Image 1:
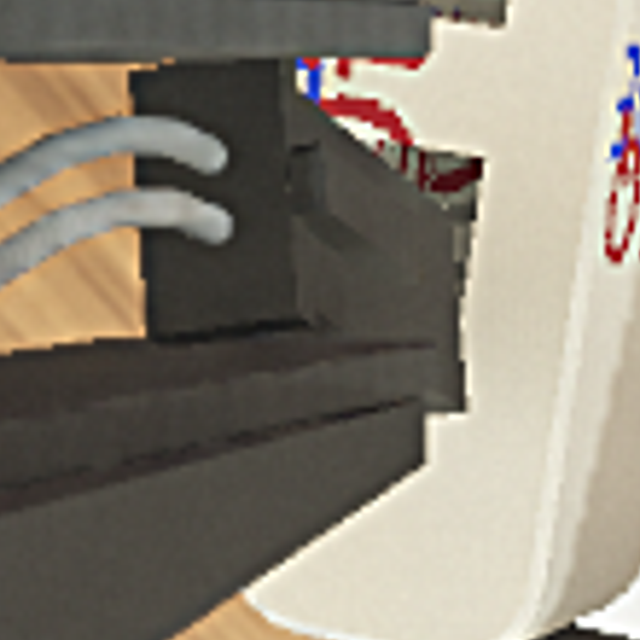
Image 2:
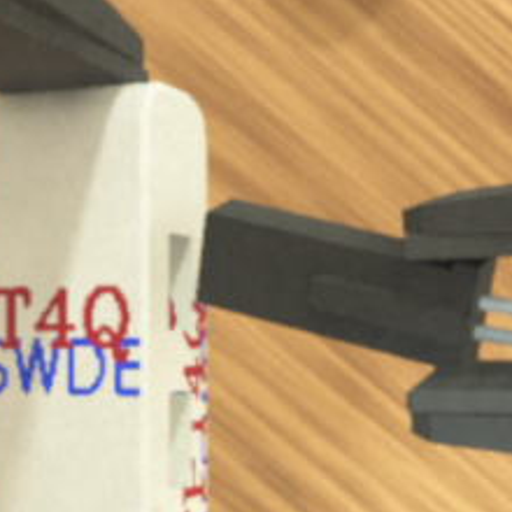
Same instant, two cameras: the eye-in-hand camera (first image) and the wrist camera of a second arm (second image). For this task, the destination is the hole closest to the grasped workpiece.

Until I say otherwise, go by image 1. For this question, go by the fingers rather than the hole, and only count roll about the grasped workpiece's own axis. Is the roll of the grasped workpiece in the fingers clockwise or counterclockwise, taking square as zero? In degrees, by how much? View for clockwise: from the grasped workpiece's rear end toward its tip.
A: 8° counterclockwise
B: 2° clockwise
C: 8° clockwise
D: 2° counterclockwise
A
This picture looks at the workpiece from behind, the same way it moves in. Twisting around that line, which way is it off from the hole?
Counterclockwise.
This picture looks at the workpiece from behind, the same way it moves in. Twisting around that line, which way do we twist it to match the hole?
Clockwise.
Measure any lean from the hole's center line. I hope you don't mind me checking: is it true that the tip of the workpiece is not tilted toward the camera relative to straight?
Yes
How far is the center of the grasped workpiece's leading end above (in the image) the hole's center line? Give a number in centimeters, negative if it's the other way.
-0.3
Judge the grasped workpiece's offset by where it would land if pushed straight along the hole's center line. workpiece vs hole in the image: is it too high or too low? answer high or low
low
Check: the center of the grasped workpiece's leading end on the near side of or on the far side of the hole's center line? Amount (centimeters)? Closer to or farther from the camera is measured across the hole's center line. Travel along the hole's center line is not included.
0.0 cm
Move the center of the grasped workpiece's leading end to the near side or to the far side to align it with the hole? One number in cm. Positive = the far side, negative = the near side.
0.0
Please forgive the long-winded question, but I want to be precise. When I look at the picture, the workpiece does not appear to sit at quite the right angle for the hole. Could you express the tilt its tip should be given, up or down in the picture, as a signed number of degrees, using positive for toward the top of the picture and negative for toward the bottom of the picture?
+14°
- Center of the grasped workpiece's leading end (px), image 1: (401,322)
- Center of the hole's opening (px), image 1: (409,247)
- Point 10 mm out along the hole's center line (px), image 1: (320,257)
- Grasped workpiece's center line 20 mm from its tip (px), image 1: (240,210)
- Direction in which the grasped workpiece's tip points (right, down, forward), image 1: [0.33, 0.23, 0.92]
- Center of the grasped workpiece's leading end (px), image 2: (211,249)
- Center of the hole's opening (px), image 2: (180,282)
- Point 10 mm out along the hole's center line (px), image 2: (293,280)
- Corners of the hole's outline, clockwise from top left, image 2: (169,232), (192,236), (192,331), (169,330)
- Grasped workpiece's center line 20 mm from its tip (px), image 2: (441,307)
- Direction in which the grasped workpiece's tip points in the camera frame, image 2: [-0.87, -0.26, 0.42]
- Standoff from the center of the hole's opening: 0.3 cm
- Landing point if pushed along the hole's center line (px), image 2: (175,250)
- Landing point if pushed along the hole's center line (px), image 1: (428,318)
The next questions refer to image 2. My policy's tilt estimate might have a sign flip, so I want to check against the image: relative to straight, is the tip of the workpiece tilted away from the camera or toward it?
The tip is tilted away from the camera.
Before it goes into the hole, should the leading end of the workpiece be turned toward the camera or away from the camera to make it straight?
toward
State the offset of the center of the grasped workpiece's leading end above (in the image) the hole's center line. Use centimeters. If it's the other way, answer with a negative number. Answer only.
0.3
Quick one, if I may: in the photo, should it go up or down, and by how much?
Down, 3 mm
